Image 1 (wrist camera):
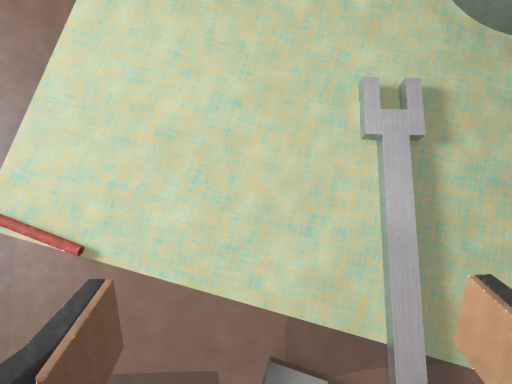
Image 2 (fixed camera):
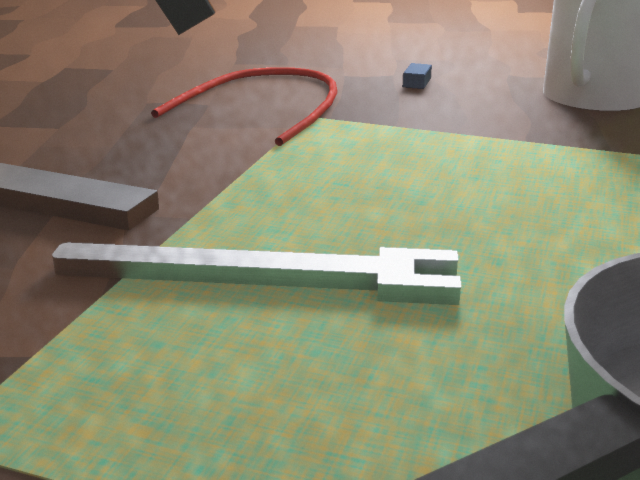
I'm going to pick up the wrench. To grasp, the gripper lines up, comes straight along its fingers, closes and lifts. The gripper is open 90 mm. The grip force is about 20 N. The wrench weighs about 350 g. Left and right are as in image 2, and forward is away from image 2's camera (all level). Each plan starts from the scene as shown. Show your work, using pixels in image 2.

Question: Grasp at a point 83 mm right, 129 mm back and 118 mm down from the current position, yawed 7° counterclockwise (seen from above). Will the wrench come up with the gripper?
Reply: Open fingertips: (361, 266) and (383, 366)
Their height above the table: 7 mm
Way in: a finger hits the wrench at (333, 258).
Answer: No.

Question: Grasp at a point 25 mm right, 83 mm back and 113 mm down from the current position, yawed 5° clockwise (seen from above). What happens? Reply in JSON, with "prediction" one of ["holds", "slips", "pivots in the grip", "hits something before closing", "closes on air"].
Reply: Open fingertips: (233, 300) and (271, 220)
Their height above the table: 12 mm
Way in: clear.
The fingers overlap it by 5 mm from their tips.
Width at the pads: 17 mm
Once gripped, the pads press on it about 5° from head-on.
Weight: about 350 g
Center of mass: (272, 268)
The pads can hold that.
Answer: {"prediction": "holds"}

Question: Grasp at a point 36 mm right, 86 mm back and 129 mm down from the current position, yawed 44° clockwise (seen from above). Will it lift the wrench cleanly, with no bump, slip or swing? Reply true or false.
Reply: Open fingertips: (206, 318) and (338, 261)
Their height above the table: -5 mm
Way in: a finger hits the table at (183, 299).
Answer: false

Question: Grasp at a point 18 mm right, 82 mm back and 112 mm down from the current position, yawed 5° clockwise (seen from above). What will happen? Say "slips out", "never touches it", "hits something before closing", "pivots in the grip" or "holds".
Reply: Open fingertips: (220, 298) and (260, 219)
Their height above the table: 12 mm
Way in: clear.
The fingers overlap it by 4 mm from their tips.
Width at the pads: 17 mm
Once gripped, the pads press on it about 5° from head-on.
Weight: about 350 g
Center of mass: (272, 268)
The pads can hold that.
Answer: holds
